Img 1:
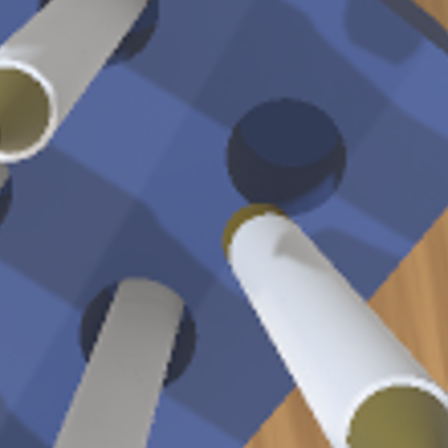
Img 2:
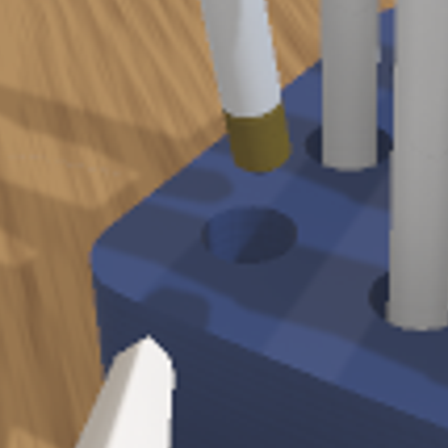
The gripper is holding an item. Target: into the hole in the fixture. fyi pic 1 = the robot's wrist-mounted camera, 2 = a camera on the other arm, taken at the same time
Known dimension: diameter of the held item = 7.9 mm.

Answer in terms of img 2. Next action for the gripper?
Swing the item's tail end 7° right and 6° to the far side, pivoting on its leading end. Shift the item 2.1 mm left and 7.5 mm to the near side. Then guide it straight in.
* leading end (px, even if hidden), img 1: (259, 239)
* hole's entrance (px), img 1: (286, 157)
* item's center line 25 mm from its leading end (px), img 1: (285, 277)
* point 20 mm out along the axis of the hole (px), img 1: (280, 197)
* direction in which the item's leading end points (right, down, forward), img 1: [-0.06, -0.05, 1.00]
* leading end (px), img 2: (262, 159)
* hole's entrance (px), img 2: (249, 234)
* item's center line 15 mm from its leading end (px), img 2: (245, 69)
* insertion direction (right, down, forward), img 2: [0.00, 0.92, 0.39]
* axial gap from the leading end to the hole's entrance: 6.9 mm
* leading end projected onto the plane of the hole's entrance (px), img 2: (263, 201)
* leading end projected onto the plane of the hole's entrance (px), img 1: (261, 224)
